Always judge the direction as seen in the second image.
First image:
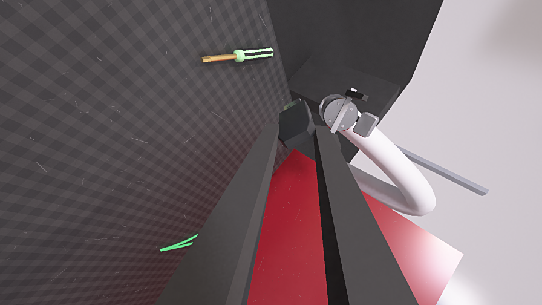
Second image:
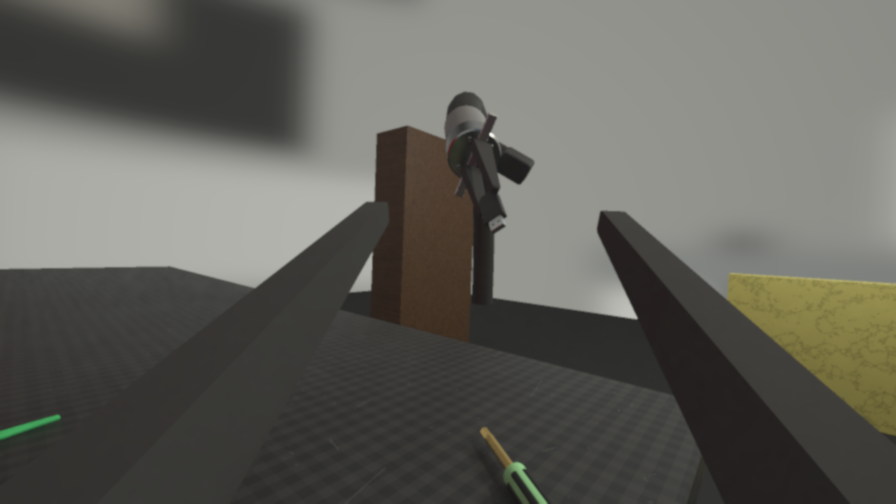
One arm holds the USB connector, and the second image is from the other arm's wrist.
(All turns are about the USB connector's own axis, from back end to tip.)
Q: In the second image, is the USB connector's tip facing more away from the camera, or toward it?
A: toward
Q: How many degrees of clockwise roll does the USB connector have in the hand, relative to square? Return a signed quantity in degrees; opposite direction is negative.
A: 31
